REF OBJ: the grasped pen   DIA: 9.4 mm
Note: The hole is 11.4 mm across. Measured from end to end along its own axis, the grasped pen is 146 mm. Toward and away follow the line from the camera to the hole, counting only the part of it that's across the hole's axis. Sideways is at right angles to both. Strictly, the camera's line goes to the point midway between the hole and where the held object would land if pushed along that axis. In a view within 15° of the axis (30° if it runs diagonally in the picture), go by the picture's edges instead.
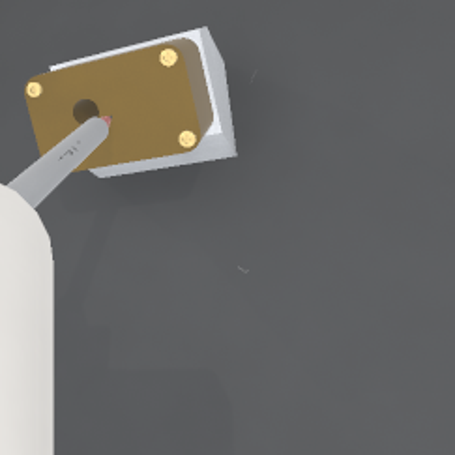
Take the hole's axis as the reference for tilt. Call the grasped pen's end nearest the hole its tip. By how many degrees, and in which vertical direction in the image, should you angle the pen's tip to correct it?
3° down
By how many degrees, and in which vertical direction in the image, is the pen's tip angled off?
3° up
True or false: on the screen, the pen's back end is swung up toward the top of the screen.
False
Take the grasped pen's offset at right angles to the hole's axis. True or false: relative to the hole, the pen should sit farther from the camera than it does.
True
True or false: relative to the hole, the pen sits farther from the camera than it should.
False
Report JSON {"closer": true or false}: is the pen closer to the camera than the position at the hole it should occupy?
{"closer": true}
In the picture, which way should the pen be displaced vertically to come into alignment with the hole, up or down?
Up
